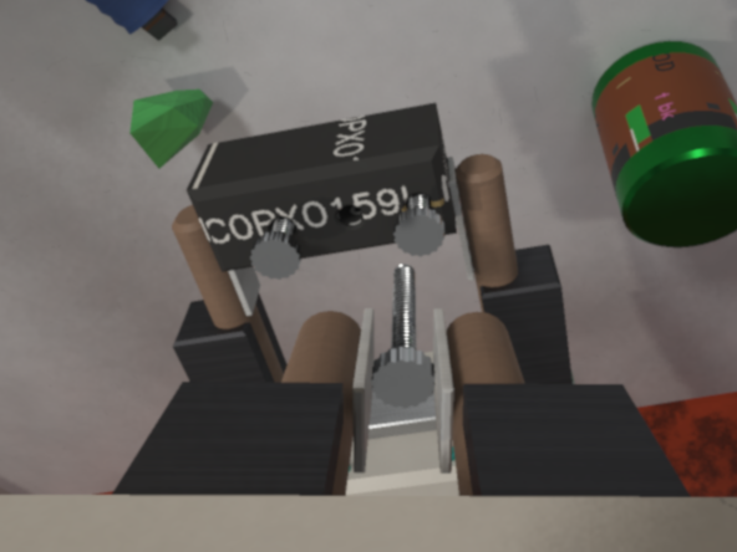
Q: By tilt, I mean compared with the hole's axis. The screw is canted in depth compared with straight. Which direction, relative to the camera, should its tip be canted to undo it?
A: Toward the camera
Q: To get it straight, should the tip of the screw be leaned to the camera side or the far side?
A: Lean it 2° to the camera side.
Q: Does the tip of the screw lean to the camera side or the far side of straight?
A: It leans to the far side, by 2°.
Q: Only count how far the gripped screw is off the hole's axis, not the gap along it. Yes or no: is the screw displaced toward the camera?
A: Yes
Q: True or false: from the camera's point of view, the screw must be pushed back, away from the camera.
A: True
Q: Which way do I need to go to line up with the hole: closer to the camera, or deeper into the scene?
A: Deeper into the scene.
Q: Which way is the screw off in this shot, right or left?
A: It's off to the right.
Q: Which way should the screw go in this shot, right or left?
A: It should go left.
